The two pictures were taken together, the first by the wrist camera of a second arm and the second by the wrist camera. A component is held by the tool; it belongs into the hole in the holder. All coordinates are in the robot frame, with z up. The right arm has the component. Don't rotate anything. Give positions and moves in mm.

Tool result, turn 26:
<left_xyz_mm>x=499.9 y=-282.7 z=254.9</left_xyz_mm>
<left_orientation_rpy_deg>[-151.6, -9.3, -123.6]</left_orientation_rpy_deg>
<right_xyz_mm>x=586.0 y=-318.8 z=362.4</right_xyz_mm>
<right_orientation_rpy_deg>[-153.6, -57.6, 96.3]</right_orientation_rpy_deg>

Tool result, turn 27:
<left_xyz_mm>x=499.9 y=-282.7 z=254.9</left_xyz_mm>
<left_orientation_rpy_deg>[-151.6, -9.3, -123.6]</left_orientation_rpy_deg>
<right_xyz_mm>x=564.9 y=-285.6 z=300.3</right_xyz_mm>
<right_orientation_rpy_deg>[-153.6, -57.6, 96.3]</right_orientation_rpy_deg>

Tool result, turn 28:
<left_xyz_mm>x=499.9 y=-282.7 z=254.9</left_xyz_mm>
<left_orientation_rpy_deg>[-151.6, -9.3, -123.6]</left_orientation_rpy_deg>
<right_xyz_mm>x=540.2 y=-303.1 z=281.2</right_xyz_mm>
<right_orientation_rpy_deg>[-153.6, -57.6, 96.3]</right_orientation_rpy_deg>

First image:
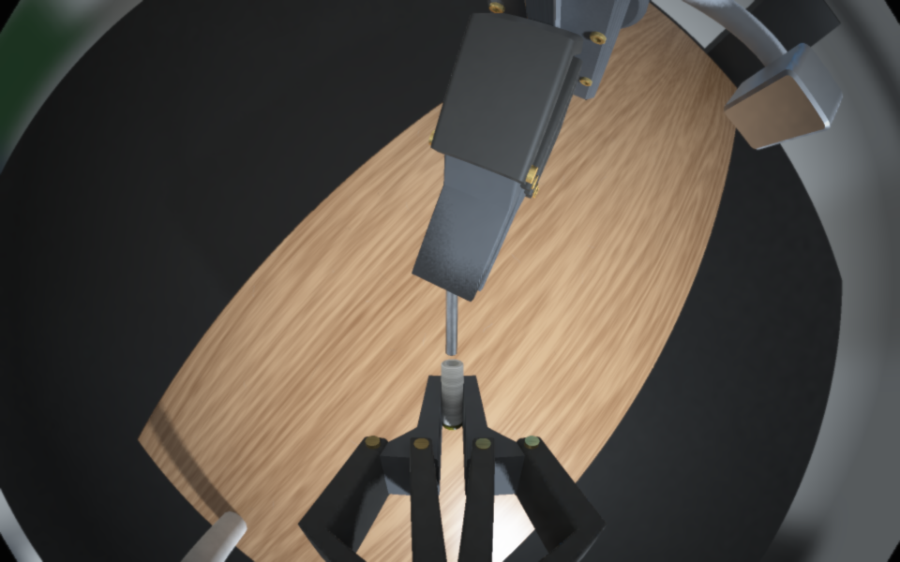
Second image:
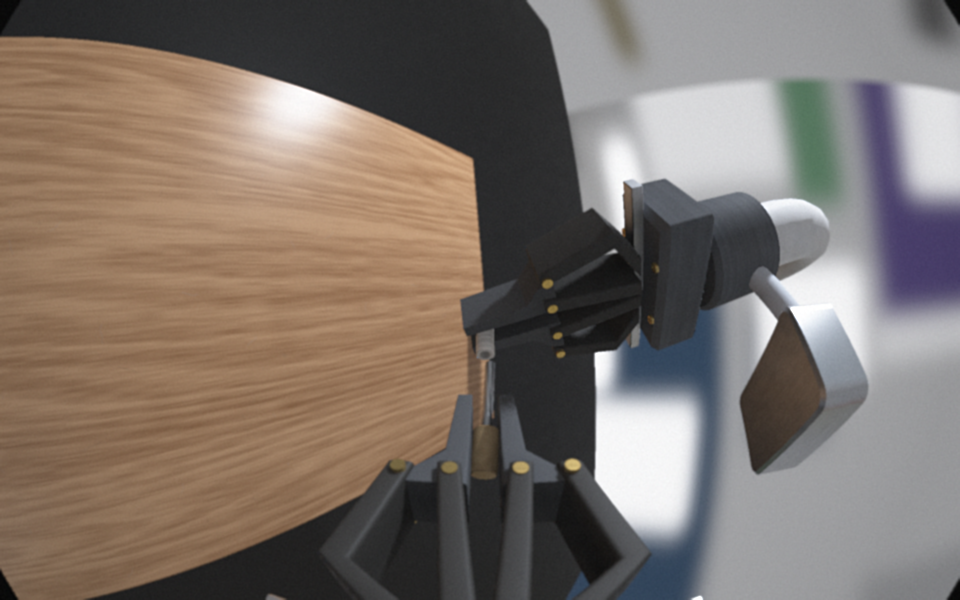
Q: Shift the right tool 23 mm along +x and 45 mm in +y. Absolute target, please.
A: x=563.2 y=-258.1 z=281.2
